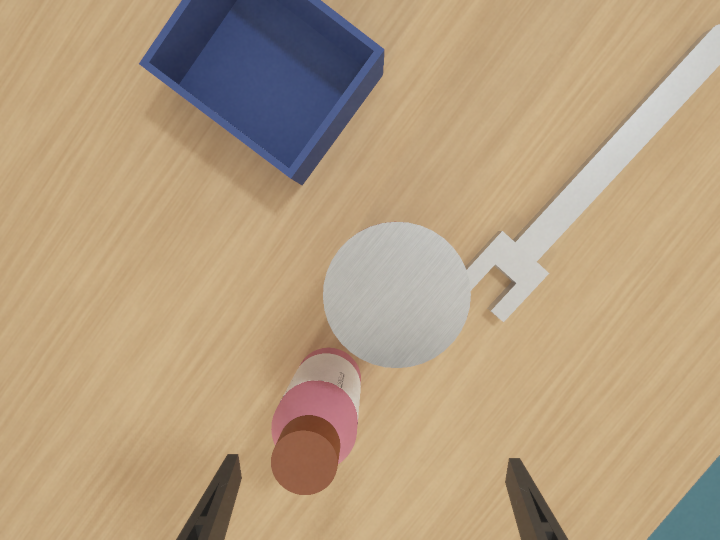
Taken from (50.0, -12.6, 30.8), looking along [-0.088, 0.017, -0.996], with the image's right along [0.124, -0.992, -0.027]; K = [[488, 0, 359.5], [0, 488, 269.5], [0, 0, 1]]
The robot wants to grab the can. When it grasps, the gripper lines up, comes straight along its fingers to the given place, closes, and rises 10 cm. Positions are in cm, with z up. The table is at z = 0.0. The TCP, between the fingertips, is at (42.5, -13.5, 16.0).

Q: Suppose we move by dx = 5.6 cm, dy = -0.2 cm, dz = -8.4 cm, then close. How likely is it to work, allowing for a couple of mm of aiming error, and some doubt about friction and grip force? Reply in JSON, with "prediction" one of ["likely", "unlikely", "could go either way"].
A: {"prediction": "likely"}

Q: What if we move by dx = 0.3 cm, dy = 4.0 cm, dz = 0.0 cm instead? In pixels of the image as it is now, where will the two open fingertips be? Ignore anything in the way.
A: (116, 441) and (381, 445)

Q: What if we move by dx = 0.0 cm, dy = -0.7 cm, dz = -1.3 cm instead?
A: (271, 450) and (517, 453)

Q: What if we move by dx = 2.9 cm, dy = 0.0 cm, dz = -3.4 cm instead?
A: (272, 350) and (494, 351)

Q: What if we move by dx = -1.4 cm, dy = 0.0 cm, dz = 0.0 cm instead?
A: (235, 506) and (500, 511)
